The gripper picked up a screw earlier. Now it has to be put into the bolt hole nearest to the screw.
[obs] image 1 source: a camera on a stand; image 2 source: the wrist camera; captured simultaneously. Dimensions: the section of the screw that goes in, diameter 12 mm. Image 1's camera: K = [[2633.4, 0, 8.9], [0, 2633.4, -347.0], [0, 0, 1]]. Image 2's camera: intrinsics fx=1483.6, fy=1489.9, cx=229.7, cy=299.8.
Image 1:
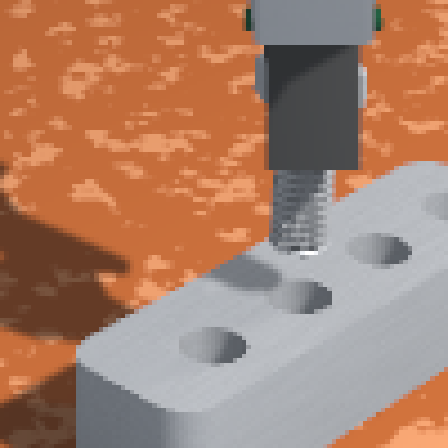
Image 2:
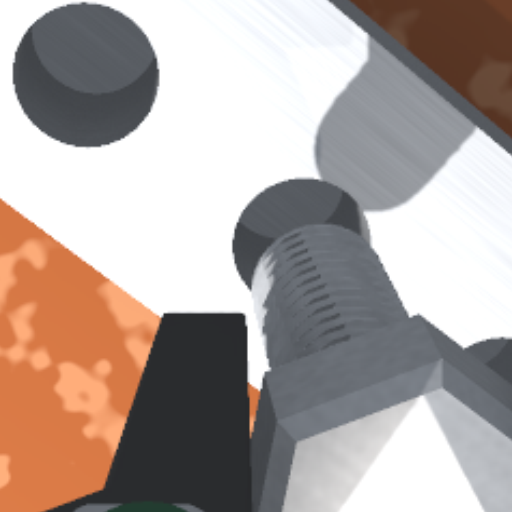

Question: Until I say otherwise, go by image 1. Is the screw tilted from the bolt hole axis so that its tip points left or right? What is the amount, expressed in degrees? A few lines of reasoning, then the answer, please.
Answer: Tip at (298, 243)
10 mm back along its center line: (302, 196)
If it were straight, that would be at (300, 197)
The difference has a component of 2.1 px right
At about 5.2 px/mm, that's 2.1 / 5.2 = 0.4 mm
Its tail end leans asin(0.4 / 10) = 2° that way, so its tip points left
=> 2 degrees left
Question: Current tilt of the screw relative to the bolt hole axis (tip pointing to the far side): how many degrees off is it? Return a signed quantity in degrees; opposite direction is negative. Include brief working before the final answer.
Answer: Tip at (298, 243)
10 mm back along its center line: (302, 196)
If it were straight, that would be at (300, 197)
The difference has a component of 1.3 px to the far side
At about 2.48 px/mm, that's 1.3 / 2.48 = 0.5 mm
Its tail end leans asin(0.5 / 10) = 3° that way, so its tip points to the near side
=> -3
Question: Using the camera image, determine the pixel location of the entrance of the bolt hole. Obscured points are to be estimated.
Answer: (298, 296)
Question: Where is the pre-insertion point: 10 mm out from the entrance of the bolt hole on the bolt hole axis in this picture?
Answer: (300, 250)
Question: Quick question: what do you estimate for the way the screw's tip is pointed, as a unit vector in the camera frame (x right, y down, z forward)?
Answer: [-0.04, 0.97, 0.24]
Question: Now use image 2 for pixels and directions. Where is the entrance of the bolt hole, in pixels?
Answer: (301, 245)
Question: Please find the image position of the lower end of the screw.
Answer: (317, 284)
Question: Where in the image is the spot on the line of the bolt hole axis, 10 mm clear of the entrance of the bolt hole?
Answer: (312, 282)
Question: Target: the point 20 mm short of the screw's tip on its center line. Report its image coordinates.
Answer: (357, 388)
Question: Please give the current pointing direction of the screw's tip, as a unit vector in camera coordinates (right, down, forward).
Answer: [-0.10, -0.40, 0.91]
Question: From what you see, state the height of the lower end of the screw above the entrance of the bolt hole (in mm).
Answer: 11.3
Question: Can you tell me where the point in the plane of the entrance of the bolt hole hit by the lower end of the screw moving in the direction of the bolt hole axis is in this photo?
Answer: (305, 242)
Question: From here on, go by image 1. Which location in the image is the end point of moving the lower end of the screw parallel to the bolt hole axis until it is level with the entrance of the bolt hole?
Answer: (297, 295)
